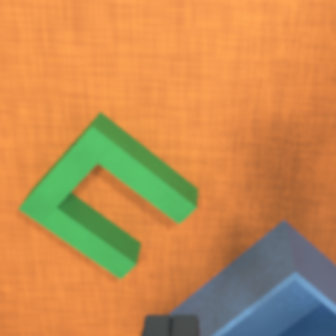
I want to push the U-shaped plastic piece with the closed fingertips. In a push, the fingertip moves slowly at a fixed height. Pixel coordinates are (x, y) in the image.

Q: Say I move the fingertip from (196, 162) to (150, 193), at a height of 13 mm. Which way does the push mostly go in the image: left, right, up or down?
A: left

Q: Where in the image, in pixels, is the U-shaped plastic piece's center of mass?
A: (102, 192)

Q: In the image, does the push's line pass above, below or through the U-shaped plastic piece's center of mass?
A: Below it

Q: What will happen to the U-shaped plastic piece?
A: It slides, and turns clockwise by about 15° (seen from above).
